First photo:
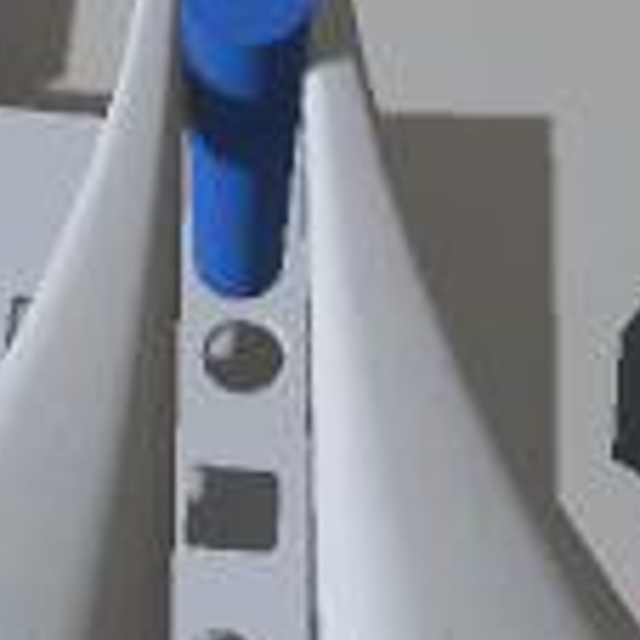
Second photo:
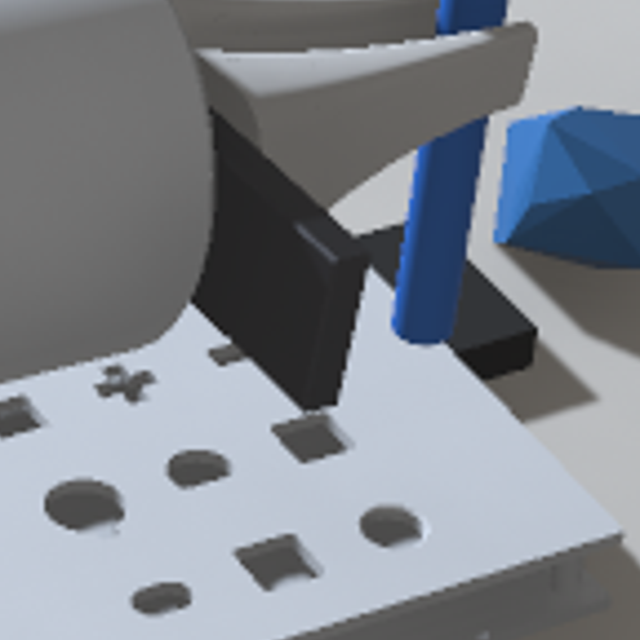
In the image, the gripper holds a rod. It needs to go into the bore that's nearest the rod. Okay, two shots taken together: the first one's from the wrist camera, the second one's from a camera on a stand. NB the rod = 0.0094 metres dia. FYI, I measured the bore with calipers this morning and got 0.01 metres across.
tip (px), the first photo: (238, 260)
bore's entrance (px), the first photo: (246, 354)
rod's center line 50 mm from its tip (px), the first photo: (244, 63)
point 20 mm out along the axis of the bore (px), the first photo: (245, 311)
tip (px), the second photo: (422, 326)
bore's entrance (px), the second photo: (393, 526)
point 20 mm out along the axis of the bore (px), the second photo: (408, 426)
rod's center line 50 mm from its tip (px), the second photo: (467, 42)
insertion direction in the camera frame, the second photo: [-0.02, 0.71, 0.71]
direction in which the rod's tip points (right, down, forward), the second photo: [-0.03, 0.70, 0.72]
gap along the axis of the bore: 38 mm
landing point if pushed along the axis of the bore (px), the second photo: (394, 523)
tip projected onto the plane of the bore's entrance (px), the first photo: (241, 351)
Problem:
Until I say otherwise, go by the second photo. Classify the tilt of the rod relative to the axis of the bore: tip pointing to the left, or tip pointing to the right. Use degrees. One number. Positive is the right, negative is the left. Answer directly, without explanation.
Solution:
-0.8
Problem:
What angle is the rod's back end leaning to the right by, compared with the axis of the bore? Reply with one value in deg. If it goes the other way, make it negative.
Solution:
0.8
